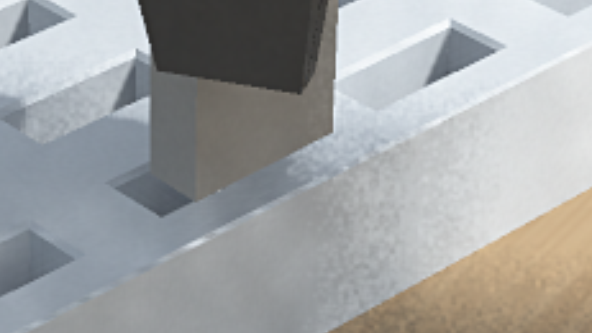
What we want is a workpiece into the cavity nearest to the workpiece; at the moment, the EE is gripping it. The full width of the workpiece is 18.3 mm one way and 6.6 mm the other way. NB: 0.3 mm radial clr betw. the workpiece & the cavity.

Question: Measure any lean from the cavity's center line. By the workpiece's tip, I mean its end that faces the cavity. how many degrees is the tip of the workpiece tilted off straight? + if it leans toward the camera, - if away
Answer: -2°
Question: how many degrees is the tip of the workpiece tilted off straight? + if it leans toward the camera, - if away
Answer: -2°
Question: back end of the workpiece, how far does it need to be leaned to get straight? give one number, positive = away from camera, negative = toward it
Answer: +2°
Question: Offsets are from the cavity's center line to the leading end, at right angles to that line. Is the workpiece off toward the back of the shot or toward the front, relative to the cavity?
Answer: Toward the front
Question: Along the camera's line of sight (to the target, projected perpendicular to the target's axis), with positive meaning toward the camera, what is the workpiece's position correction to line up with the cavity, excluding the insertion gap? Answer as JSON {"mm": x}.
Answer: {"mm": -4}
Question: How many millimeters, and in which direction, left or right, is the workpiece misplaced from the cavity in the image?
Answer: 3 mm, right
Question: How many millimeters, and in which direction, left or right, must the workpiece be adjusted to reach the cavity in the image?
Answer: 3 mm, left
